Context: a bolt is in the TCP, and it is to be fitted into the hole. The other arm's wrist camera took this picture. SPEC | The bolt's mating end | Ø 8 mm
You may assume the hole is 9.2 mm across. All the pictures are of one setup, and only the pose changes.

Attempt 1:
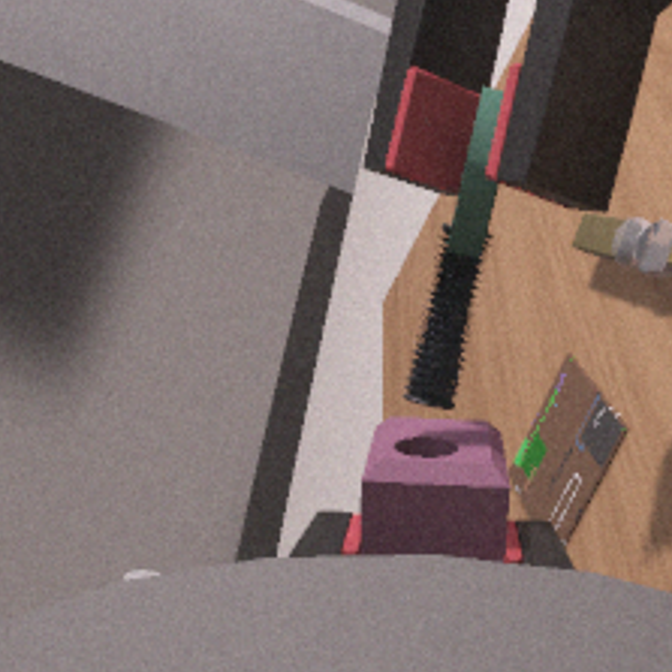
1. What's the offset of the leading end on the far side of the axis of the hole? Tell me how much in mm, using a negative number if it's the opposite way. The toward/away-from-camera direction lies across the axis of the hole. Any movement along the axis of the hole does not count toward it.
4

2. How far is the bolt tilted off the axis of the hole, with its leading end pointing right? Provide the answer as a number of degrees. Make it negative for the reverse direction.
-10

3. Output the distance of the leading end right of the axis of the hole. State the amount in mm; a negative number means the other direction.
0
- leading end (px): [428, 403]
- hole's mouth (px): [425, 447]
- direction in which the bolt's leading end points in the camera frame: [-0.22, 0.97, -0.01]
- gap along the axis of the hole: 5 mm

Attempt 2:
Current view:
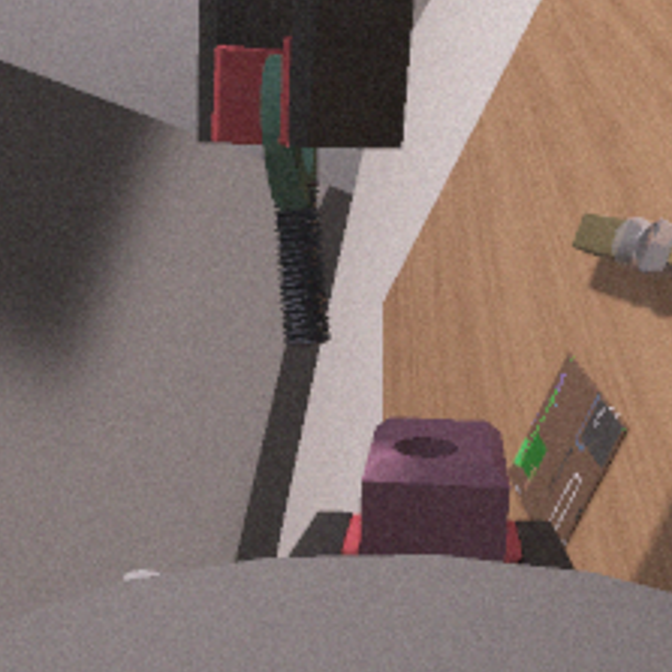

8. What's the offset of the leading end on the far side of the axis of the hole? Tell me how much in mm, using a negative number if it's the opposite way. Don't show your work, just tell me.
24

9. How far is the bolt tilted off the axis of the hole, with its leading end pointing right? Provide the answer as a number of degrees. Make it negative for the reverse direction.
6

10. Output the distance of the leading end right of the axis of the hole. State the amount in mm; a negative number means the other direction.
-18
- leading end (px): [307, 341]
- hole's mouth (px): [425, 447]
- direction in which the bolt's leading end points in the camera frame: [0.06, 0.99, 0.15]
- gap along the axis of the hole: 9 mm

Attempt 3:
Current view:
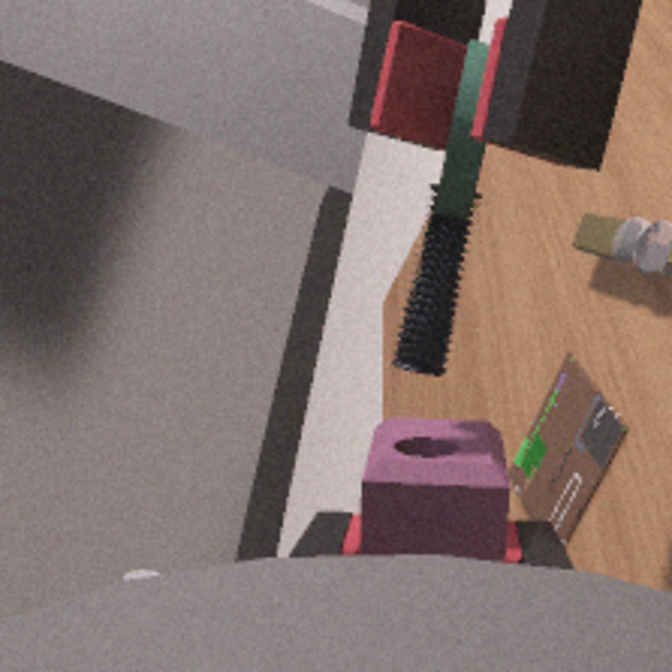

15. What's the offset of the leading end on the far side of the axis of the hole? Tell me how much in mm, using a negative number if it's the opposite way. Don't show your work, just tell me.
1

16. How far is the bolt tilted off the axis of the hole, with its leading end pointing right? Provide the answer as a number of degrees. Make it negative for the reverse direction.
-10

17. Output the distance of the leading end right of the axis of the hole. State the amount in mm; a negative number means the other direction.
-2
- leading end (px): [418, 369]
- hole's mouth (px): [425, 447]
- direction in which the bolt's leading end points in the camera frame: [-0.21, 0.98, 0.05]
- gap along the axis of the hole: 11 mm

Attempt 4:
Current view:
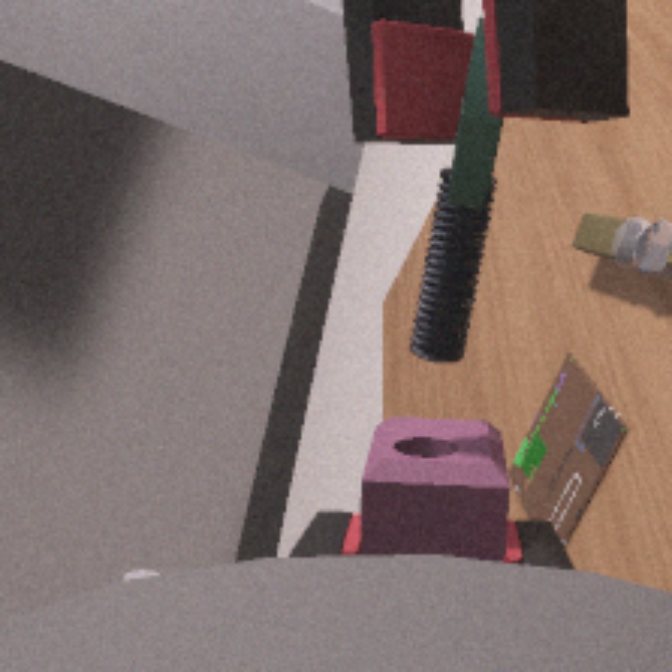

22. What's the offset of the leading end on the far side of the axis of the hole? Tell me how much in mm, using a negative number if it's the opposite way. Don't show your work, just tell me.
2

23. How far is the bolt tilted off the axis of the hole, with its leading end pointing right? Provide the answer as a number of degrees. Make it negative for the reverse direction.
-8

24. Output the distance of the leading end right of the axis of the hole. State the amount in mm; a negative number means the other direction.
1
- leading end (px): [436, 353]
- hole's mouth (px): [425, 447]
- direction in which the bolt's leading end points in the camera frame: [-0.16, 0.94, 0.28]
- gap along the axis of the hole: 13 mm

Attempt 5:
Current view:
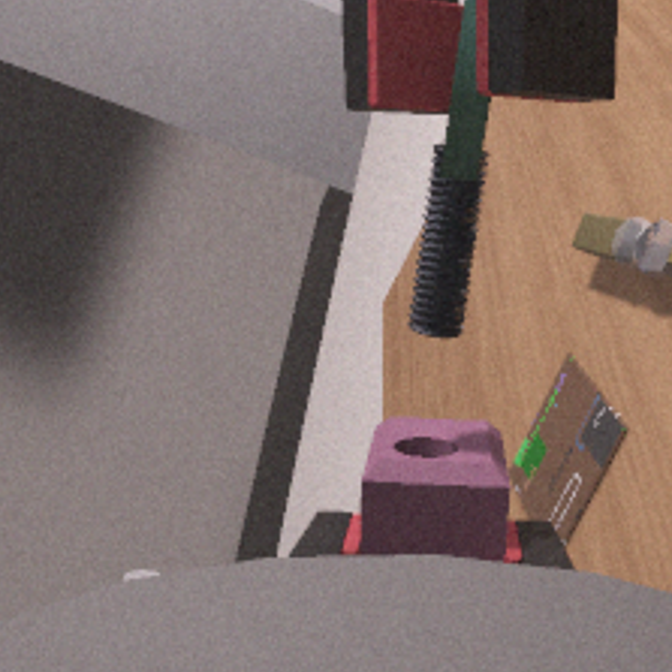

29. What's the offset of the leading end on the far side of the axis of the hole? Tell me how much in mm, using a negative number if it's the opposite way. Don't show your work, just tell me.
3

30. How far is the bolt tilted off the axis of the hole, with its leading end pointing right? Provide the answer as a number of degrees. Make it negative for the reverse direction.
-6

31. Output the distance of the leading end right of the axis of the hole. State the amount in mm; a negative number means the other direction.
1
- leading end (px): [434, 329]
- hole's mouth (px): [425, 447]
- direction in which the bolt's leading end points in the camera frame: [-0.14, 0.96, 0.24]
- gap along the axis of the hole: 16 mm

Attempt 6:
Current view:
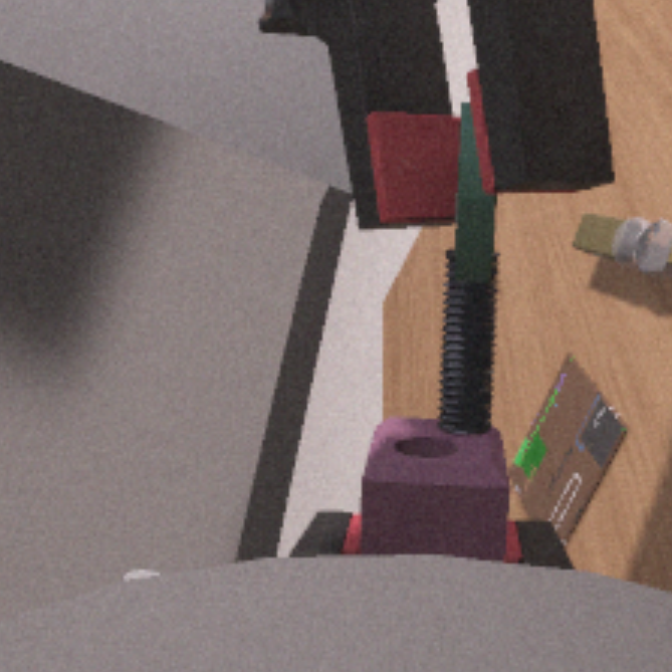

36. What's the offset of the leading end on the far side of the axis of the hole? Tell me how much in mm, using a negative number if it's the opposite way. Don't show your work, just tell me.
4

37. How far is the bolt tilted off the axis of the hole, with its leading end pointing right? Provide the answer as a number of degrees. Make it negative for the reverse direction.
0

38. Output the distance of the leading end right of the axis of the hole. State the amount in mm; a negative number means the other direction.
5
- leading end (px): [464, 428]
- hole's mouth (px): [425, 447]
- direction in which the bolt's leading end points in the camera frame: [-0.04, 0.99, 0.14]
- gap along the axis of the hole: 2 mm

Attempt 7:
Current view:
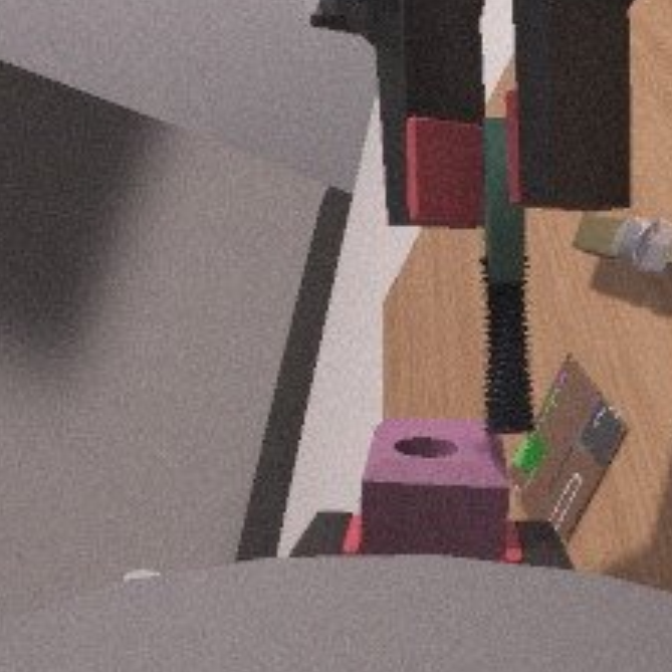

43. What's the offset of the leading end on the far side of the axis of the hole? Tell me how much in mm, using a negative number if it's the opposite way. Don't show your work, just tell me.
7

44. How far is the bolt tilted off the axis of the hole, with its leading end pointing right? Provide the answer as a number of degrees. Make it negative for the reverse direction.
5

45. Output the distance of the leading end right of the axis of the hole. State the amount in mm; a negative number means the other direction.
12
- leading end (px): [509, 431]
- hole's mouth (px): [425, 447]
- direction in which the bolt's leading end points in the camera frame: [0.03, 1.00, -0.05]
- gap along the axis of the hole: 1 mm

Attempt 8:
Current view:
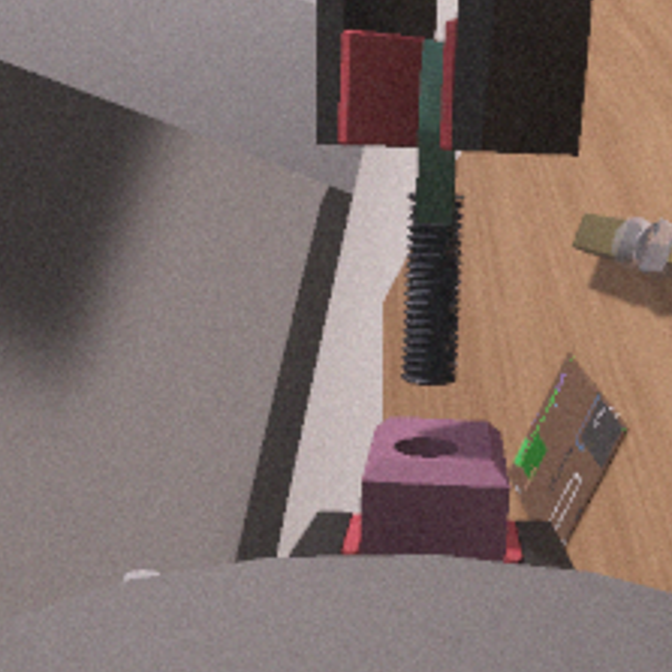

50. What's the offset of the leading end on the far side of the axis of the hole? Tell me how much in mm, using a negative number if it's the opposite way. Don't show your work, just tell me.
0

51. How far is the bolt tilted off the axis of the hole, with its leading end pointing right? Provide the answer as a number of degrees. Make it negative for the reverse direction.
0

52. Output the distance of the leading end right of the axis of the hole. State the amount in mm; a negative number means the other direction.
0
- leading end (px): [428, 379]
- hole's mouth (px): [425, 447]
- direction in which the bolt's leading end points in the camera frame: [-0.04, 0.99, 0.14]
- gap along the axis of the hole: 10 mm
